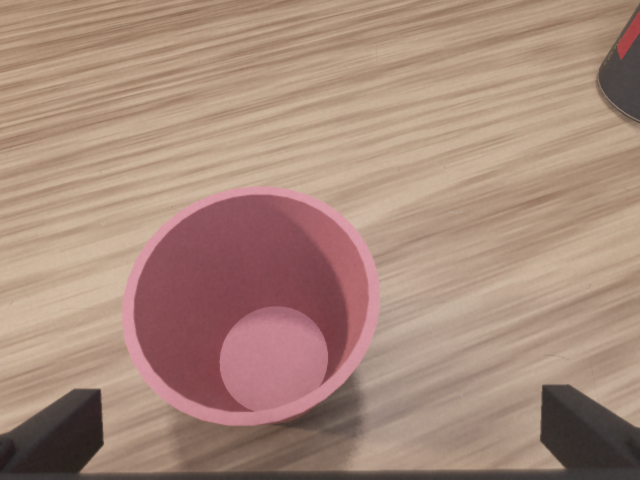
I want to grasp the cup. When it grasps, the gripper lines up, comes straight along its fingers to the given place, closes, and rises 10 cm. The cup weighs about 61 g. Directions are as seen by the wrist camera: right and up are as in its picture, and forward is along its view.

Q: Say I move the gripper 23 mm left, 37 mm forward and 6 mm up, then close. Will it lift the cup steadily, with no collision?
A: Yes
